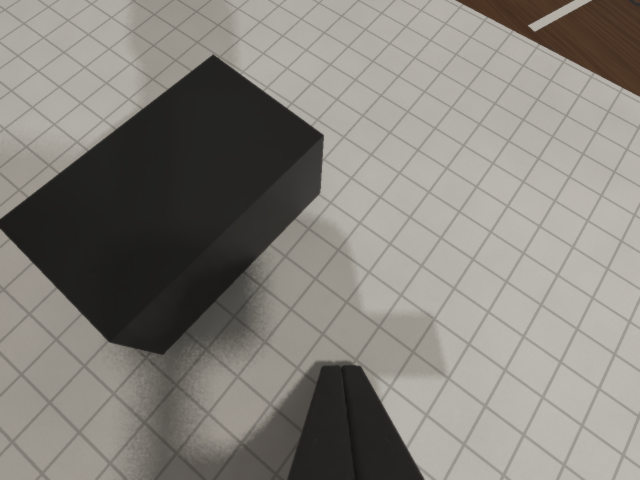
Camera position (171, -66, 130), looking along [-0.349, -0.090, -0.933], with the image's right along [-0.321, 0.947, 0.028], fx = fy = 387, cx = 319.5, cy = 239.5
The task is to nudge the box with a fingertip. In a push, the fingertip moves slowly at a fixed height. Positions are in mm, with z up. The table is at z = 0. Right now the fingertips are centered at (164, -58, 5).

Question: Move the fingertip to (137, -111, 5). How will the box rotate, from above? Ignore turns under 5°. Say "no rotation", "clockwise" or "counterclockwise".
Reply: no rotation
